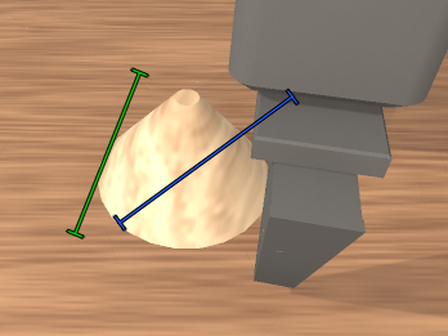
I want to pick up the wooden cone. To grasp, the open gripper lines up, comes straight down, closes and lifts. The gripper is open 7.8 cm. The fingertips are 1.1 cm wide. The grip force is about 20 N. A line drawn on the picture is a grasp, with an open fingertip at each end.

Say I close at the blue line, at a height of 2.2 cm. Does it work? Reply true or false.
false
